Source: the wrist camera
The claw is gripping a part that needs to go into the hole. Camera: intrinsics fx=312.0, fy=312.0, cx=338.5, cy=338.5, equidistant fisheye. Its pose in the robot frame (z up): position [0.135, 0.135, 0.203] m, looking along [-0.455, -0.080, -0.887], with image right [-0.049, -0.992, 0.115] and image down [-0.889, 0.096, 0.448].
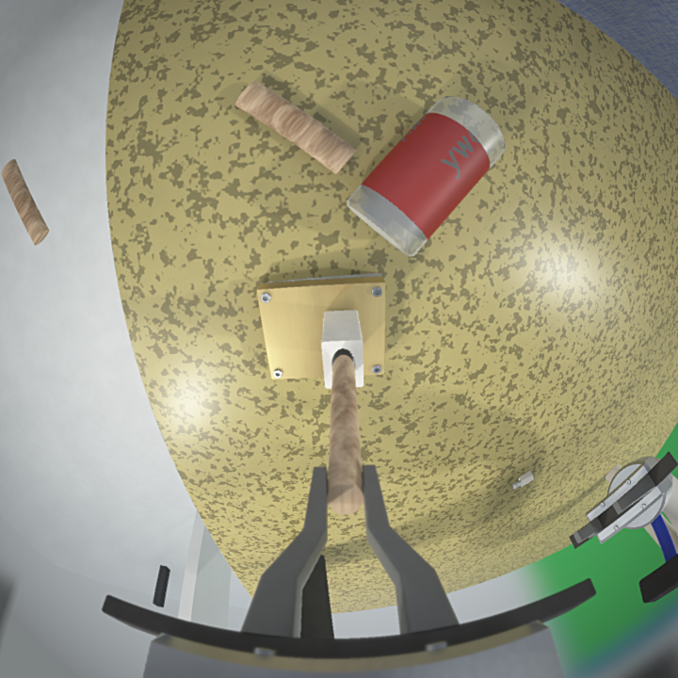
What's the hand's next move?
It's lined up and straight, so push it straight in.

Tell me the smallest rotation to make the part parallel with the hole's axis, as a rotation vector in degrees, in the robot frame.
[1, 0, 0]

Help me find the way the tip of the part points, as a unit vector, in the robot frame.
[0.00, -0.12, -0.99]

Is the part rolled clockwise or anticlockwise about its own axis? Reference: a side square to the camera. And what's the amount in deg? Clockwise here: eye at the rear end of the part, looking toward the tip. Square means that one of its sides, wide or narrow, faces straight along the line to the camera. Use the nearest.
1° anticlockwise

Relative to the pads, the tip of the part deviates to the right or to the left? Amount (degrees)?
1° right

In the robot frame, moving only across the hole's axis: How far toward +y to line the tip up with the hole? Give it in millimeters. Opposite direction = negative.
0.1
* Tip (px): (343, 371)
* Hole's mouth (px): (343, 365)
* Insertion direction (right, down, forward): [-0.01, -0.46, 0.89]
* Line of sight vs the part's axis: 33°
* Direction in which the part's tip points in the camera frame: [0.01, -0.46, 0.89]
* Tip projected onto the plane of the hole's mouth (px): (343, 365)
